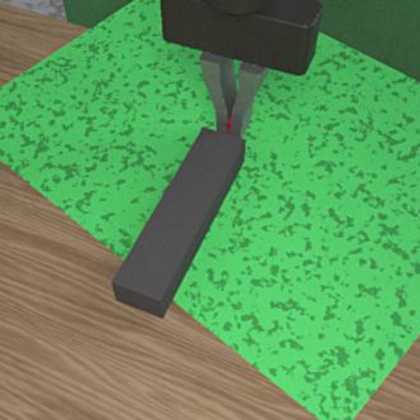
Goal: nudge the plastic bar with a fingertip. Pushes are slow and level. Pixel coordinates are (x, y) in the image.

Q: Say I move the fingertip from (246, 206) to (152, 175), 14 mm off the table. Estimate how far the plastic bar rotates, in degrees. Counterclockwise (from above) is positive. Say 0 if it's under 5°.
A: 43

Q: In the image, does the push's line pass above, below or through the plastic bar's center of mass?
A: Above it

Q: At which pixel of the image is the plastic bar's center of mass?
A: (184, 215)
